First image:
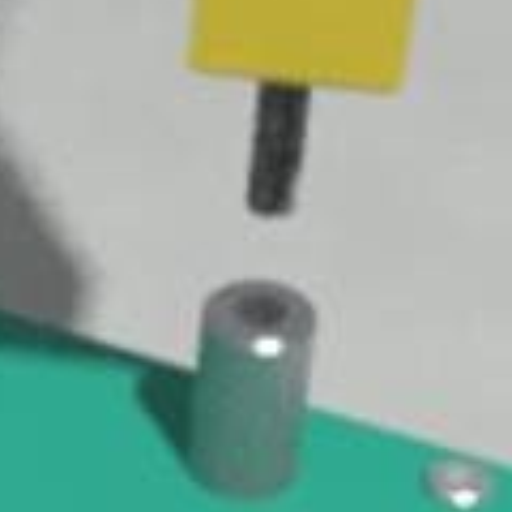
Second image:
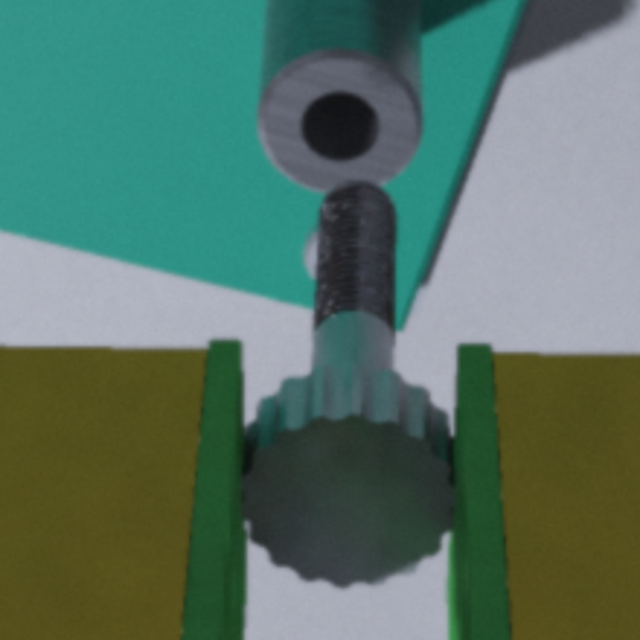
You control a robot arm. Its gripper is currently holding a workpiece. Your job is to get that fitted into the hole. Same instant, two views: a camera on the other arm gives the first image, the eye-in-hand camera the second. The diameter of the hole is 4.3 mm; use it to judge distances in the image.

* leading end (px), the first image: (271, 205)
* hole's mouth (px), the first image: (260, 310)
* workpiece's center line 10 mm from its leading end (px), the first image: (284, 90)
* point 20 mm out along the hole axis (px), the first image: (286, 83)
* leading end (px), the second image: (358, 211)
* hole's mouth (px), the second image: (340, 126)
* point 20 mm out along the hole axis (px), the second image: (335, 335)
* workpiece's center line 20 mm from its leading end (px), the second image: (350, 445)
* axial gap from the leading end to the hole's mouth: 8.9 mm
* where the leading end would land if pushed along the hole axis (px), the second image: (359, 125)
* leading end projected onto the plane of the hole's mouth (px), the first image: (260, 302)
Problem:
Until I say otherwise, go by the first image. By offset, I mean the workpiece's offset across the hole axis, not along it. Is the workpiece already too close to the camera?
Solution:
No
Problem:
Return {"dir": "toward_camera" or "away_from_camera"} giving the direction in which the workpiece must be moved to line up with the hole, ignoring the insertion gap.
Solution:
{"dir": "toward_camera"}
